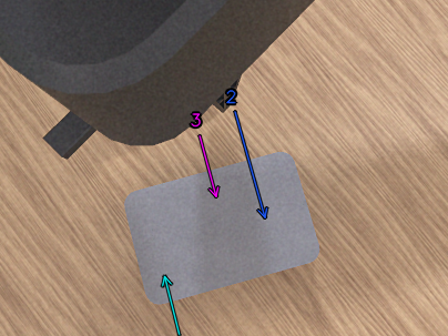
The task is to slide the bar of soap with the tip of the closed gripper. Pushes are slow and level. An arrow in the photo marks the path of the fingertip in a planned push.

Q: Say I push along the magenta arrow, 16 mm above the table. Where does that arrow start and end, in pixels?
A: From (199, 135) to (216, 196)

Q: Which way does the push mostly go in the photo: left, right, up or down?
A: down

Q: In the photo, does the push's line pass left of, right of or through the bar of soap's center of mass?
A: Through it

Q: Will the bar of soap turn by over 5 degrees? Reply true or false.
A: false
